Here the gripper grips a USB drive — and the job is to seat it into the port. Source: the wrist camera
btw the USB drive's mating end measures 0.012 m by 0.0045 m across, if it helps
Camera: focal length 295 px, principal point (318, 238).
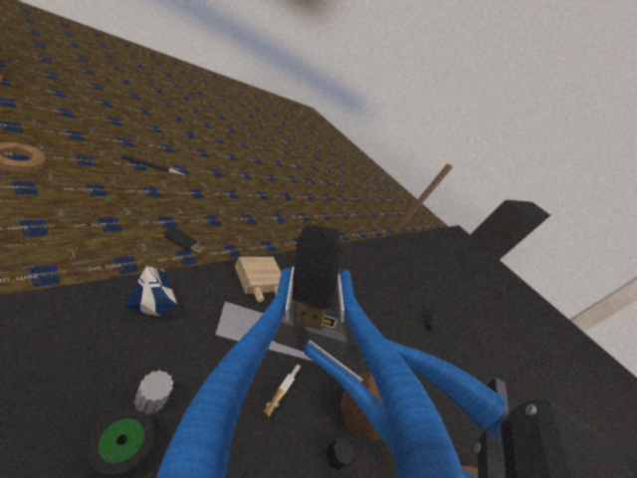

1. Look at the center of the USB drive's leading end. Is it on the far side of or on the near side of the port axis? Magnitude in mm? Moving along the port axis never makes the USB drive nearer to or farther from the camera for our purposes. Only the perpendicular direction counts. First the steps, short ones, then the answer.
Tip at (309, 321), port at (321, 319)
Gap along the axis ≈ 0.9 mm
Pushed straight in, it lands at (309, 323)
Its miss has a component of 5.7 px to the near side
Scale that way ≈ 1.49 px/mm
Offset = 5.7 / 1.49 = 3.8 mm
Answer: 3.8 mm to the near side
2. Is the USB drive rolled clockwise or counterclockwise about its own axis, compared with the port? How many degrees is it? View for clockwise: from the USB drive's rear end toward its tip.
1° counterclockwise
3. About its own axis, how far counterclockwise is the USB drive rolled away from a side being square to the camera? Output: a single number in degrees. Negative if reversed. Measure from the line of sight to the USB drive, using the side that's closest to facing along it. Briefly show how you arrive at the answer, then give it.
Across its tip, its midline runs from (297, 318) to (322, 325)
Square to the camera, that would run from (296, 320) to (322, 323)
So it's rolled about 13° clockwise
Answer: -13
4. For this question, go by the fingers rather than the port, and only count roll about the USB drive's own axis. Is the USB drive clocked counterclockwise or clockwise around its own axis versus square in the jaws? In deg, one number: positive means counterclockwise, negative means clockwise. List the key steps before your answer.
Across its tip, its midline runs from (297, 318) to (322, 325)
Square in the fingers, that would run from (296, 320) to (322, 322)
So it's rolled about 16° clockwise
Answer: -16
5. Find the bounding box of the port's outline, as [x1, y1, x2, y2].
[306, 312, 335, 326]
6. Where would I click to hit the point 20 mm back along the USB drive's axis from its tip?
(314, 285)
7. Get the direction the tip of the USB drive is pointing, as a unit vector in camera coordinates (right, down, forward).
[-0.11, 0.89, 0.44]
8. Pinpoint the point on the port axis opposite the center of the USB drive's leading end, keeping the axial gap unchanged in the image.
(321, 317)
